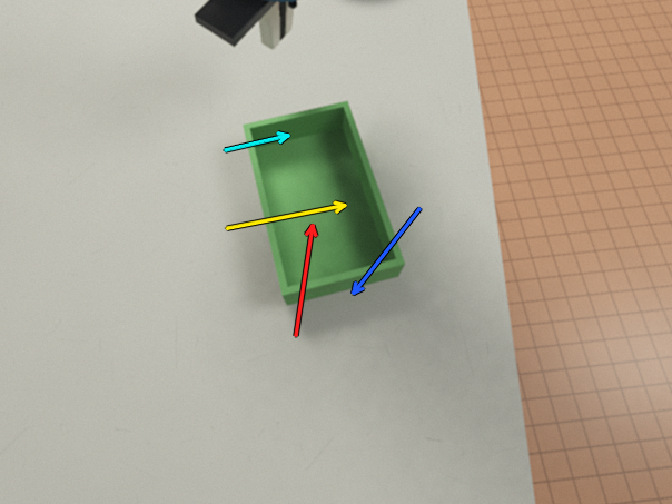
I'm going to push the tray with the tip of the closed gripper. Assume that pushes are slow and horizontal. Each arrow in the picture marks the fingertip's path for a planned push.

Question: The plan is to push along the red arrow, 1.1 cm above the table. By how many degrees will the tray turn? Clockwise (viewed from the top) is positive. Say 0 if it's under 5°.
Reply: 0

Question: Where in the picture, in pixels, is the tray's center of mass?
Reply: (318, 201)

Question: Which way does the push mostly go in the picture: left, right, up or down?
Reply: up

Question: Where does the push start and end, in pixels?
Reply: From (296, 335) to (312, 225)
